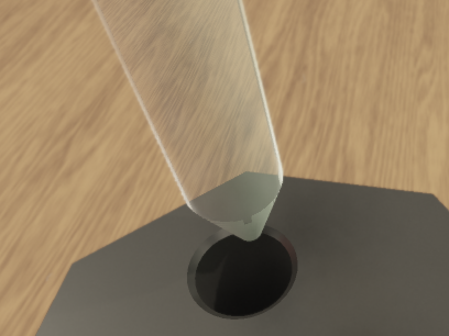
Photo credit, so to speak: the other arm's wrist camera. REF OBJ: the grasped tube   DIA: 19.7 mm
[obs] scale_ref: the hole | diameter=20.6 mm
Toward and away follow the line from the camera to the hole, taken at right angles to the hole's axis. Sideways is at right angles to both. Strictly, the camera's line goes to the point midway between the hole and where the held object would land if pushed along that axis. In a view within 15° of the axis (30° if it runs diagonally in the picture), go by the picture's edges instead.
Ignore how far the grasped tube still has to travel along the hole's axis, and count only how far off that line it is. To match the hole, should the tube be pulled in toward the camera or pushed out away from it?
Pulled in
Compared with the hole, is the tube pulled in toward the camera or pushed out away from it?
Pushed out
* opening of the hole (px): (242, 268)
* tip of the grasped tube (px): (250, 231)
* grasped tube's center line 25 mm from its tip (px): (223, 155)
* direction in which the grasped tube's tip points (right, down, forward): [0.09, 0.55, 0.83]
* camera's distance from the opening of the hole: 13.6 cm
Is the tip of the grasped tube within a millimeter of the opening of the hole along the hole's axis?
yes
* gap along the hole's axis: 0.2 mm
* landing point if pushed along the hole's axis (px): (250, 231)
